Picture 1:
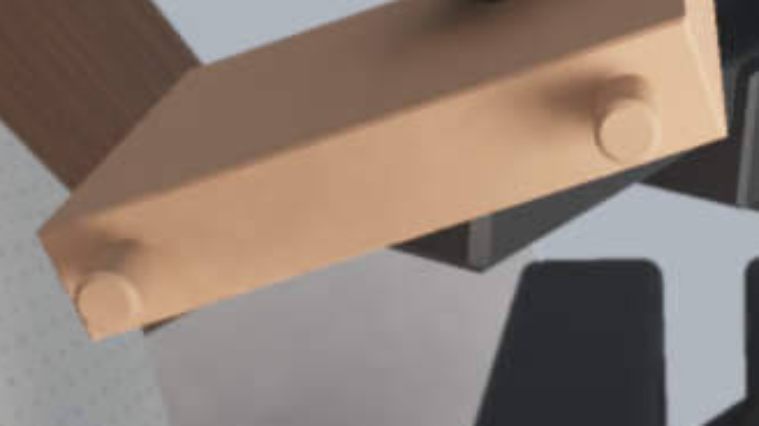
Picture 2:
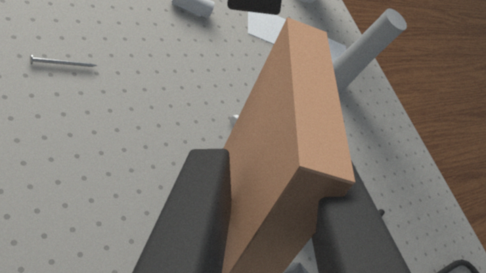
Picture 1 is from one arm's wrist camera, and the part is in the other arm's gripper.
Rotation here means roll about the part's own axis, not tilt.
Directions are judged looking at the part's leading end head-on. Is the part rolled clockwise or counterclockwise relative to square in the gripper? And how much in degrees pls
23.8° counterclockwise
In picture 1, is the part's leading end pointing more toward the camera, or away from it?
Toward
